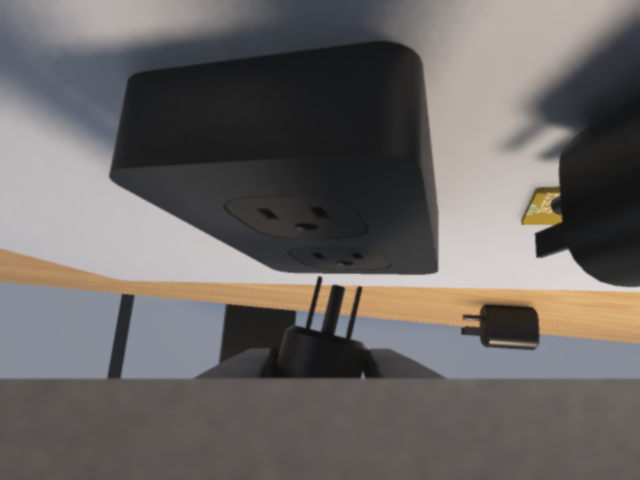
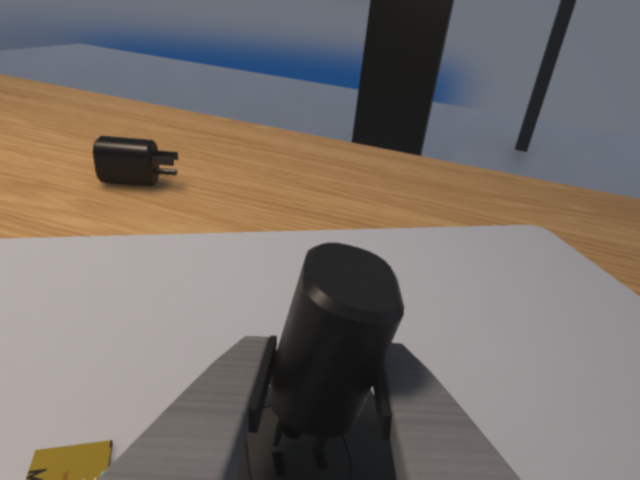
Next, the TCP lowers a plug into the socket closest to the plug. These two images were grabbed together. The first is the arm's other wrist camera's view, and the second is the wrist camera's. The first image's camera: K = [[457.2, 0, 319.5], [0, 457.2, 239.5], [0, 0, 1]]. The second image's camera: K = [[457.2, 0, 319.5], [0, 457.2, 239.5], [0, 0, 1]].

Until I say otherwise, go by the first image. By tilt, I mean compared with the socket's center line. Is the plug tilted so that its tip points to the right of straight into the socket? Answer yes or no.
yes

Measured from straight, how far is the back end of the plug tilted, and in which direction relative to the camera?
3°, away from the camera
